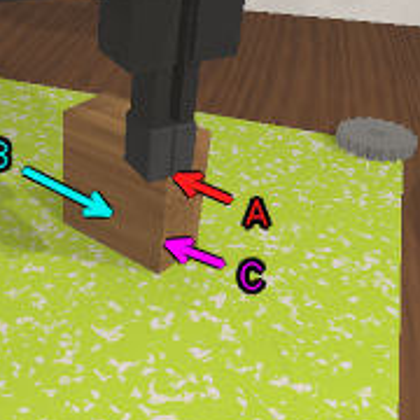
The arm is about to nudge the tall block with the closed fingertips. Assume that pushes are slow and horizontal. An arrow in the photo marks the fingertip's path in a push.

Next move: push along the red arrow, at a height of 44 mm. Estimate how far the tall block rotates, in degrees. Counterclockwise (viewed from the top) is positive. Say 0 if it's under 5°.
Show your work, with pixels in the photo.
The push goes from (228, 199) to (178, 177).
In the photo, it goes mostly left.
The center of mass is at (131, 180). Projected to the push's height, it's at (133, 157).
The push's line passes through the center of mass.
Pushing left, through the center of mass, slides it with almost no turn.
Answer: 0
